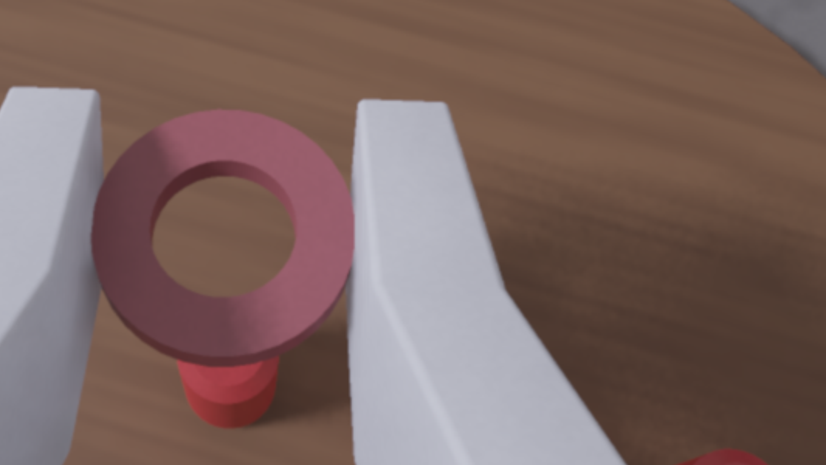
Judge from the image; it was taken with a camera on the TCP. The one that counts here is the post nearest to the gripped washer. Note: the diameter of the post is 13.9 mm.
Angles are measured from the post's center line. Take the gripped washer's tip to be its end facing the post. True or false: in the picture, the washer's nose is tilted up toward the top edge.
False
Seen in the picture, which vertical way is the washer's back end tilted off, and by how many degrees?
Up, 5°
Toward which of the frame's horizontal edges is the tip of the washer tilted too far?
Toward the bottom edge
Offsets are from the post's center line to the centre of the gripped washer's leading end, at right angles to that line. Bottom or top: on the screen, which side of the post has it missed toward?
top
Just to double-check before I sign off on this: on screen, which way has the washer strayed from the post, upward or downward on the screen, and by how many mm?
Upward, 3.7 mm
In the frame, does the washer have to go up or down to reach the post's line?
It has to go down in the frame.
